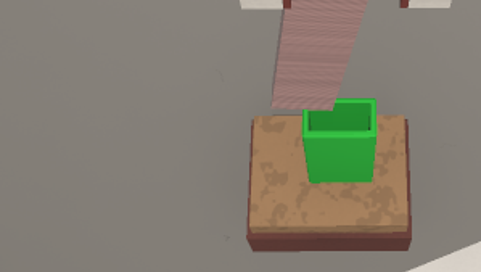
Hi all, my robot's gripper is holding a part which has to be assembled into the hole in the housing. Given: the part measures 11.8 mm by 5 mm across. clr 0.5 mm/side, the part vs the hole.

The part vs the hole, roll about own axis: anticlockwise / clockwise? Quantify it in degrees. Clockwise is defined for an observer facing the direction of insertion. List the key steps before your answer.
Across its tip, its midline runs from [271, 96] to [332, 98]
Matched to the hole, that would run from [271, 96] to [332, 98]
So it's rolled about 0°
Answer: 0°
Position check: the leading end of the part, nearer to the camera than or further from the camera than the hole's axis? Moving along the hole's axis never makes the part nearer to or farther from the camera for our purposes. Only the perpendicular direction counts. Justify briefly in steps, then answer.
Tip at [302, 97], hole at [339, 116]
Gap along the axis ≈ 10.8 mm
Pushed straight in, it lands at [304, 115]
Its miss has a component of 3.9 px further from the camera
Scale that way ≈ 4.63 px/mm
Offset = 3.9 / 4.63 = 0.8 mm
Answer: Further
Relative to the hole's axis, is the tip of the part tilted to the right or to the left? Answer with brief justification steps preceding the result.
Tip at [302, 97]
30 mm back along its center line: [316, 32]
If it were straight, that would be at [293, 33]
The difference has a component of 23.3 px to the right
At about 6.14 px/mm, that's 23.3 / 6.14 = 3.8 mm
Its rear end leans asin(3.8 / 30) = 7° that way, so its tip points to the left
Answer: Left
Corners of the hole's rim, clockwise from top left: [308, 103], [370, 102], [370, 130], [307, 131]
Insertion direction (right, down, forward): [-0.01, 0.42, 0.91]
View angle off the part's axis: 21°
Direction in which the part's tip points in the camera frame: [-0.13, 0.43, 0.89]
